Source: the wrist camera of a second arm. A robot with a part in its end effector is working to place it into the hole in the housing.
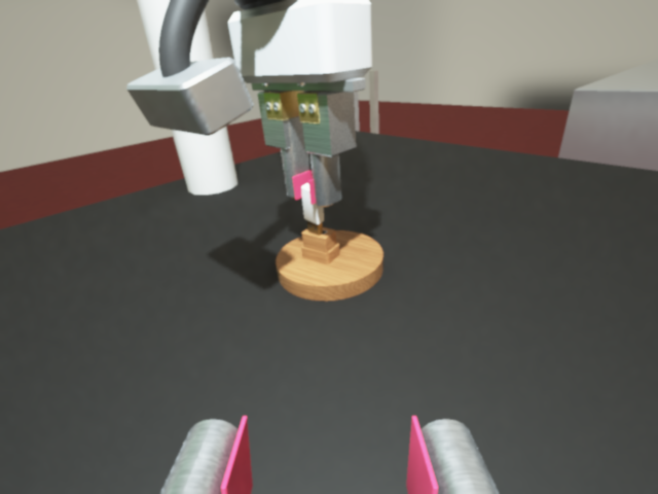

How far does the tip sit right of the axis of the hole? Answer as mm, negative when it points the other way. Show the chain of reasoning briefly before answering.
Tip at [315, 231], hole at [318, 231]
Gap along the axis ≈ 1.2 mm
Pushed straight in, it lands at [315, 233]
Its miss has a component of 3.3 px left
Scale that way ≈ 1.24 px/mm
Offset = 3.3 / 1.24 = 2.7 mm
Answer: -2.7
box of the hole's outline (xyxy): [310, 228, 326, 234]
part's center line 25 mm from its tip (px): [312, 205]
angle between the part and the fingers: 11°
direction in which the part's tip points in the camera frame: [0.05, 0.77, 0.63]
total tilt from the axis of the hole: 11°
